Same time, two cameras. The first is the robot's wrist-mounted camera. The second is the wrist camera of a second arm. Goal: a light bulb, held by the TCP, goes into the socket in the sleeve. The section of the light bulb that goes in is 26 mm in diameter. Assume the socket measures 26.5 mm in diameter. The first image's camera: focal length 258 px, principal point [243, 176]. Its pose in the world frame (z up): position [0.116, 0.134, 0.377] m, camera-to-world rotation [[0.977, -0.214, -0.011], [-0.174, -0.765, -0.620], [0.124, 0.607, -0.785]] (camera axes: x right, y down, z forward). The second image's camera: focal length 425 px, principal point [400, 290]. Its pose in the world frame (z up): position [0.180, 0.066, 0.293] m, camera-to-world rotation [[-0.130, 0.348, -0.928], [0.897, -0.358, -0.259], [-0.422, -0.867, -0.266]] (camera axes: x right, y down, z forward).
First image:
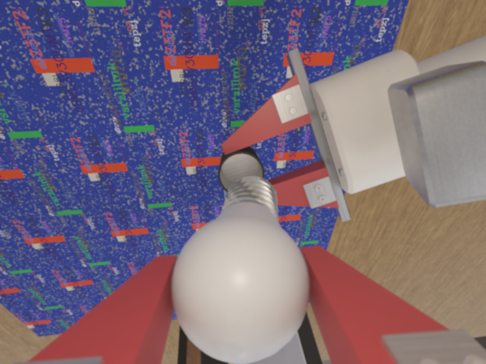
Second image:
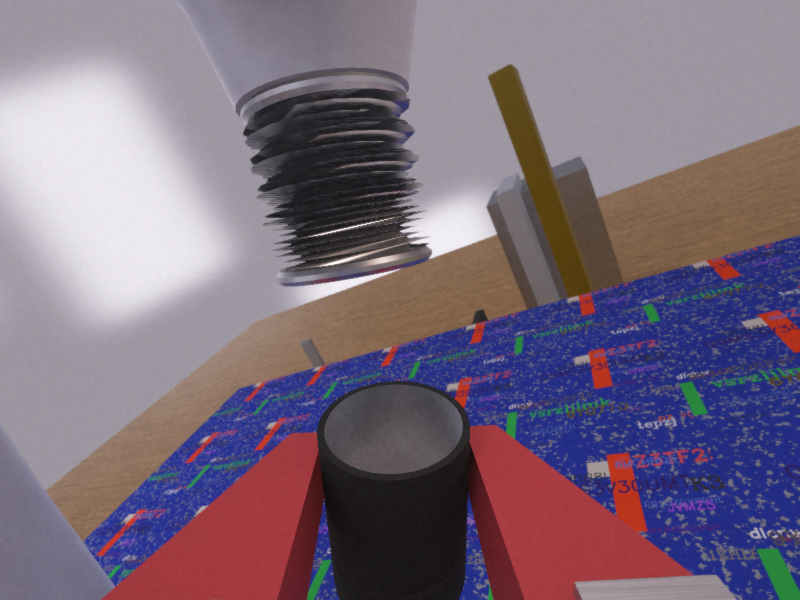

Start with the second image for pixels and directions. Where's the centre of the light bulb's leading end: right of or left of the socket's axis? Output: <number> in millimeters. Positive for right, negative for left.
-5
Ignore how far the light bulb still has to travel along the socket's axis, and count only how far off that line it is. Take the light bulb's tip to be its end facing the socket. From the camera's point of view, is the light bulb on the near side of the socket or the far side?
The near side.
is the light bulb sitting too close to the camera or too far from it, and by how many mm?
too close to the camera, 2 mm
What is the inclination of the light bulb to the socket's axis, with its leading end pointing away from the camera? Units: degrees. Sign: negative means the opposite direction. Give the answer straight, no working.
-12
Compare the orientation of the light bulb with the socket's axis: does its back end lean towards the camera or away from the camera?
Away
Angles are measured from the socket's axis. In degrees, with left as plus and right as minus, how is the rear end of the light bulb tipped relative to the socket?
+7°
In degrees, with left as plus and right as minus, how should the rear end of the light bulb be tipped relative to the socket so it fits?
-7°
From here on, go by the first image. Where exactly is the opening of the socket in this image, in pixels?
[241, 174]
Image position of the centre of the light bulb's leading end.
[252, 196]
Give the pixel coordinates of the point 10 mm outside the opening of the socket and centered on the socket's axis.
[242, 178]
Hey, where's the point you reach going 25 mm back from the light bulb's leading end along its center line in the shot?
[248, 226]
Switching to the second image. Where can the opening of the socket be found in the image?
[393, 422]
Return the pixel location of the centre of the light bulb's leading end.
[356, 270]
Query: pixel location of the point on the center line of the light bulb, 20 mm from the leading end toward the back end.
[332, 143]
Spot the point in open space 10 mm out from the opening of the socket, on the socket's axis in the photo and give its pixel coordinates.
[391, 377]
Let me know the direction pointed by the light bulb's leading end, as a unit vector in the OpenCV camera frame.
[0.17, 0.97, 0.15]
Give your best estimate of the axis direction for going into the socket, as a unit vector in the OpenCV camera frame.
[0.03, 0.94, 0.35]
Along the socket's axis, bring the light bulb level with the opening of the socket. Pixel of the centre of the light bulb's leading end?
[367, 432]
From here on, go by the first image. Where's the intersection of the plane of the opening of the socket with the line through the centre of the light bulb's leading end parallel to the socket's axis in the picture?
[248, 180]
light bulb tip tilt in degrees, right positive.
10
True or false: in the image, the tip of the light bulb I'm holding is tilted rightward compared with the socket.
True
